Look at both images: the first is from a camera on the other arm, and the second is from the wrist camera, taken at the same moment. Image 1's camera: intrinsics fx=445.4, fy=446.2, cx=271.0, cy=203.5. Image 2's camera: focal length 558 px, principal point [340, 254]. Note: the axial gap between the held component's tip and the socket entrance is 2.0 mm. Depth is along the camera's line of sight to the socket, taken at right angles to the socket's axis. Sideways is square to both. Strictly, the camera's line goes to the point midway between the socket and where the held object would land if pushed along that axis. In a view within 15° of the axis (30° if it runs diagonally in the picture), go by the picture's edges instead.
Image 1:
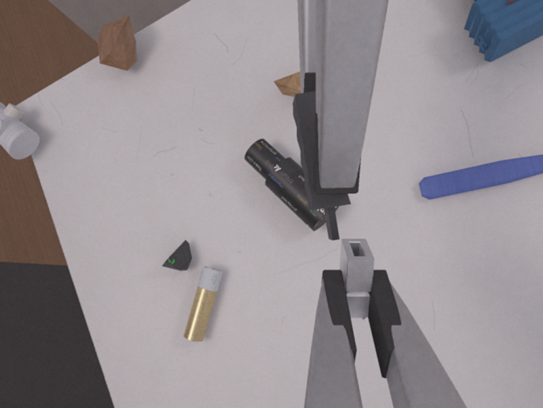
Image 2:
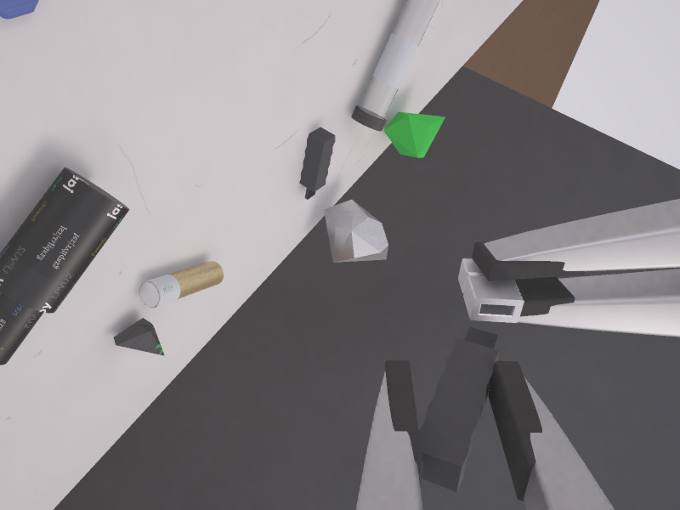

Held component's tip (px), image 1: [334, 239]
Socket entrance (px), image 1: [357, 248]
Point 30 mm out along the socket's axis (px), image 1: [364, 163]
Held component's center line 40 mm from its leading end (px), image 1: [315, 123]
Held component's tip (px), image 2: [483, 333]
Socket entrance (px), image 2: [496, 310]
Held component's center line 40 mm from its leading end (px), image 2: [446, 439]
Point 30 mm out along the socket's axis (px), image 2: [522, 381]
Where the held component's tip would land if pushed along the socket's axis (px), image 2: [481, 329]
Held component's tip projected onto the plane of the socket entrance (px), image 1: [333, 244]

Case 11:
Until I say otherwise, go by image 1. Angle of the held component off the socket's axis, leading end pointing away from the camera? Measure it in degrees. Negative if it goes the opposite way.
-21.5

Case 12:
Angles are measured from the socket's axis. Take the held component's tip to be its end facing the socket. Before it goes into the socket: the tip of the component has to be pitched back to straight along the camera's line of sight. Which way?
Away from the lens

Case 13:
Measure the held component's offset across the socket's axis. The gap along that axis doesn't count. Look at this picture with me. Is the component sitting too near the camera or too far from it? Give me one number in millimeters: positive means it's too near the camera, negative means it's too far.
-1.7 mm

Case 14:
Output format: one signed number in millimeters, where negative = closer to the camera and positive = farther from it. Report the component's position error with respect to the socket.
1.7

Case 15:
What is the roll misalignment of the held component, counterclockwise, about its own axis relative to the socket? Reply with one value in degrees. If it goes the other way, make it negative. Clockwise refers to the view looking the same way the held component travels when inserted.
3.7

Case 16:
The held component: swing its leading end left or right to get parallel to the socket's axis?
Left

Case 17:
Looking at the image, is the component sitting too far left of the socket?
Yes

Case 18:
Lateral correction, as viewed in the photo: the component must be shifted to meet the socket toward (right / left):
Right
